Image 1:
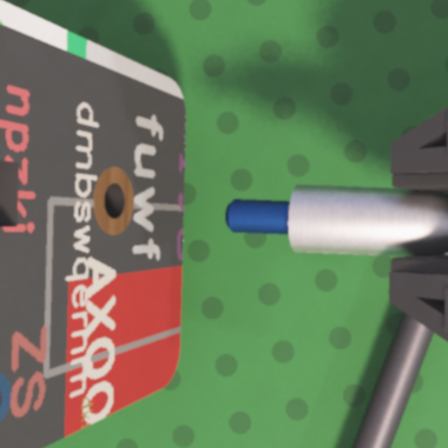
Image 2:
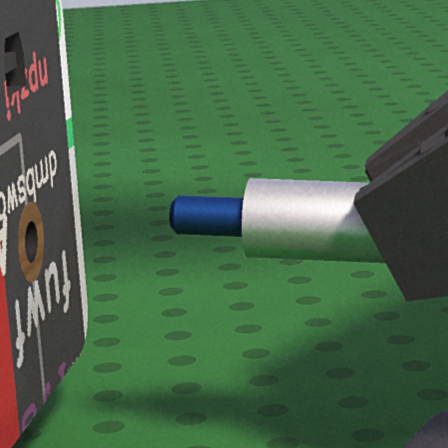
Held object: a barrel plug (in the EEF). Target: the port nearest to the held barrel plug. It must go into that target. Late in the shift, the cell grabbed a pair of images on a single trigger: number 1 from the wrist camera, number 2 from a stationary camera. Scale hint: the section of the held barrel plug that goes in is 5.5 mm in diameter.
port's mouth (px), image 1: [114, 201]
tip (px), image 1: [229, 215]
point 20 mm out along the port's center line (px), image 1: [230, 203]
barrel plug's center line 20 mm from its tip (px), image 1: [353, 220]
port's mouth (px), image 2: [31, 241]
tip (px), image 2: [172, 214]
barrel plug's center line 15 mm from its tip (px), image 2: [277, 218]
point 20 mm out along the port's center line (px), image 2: [166, 240]
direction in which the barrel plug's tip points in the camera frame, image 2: [-0.99, -0.03, 0.13]
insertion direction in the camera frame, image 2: [-0.99, 0.02, 0.13]
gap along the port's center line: 21.7 mm
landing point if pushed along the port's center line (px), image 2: [24, 216]
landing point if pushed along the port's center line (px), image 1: [98, 212]
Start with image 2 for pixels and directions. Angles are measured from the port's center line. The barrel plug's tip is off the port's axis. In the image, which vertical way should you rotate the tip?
Down
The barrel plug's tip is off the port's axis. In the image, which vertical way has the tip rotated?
Up
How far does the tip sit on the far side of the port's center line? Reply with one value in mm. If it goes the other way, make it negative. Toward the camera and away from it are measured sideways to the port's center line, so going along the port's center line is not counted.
-3.2
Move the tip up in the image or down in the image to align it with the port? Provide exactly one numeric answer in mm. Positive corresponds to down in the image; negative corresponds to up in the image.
3.7
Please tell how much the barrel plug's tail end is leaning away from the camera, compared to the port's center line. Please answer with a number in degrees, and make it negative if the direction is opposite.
0.0
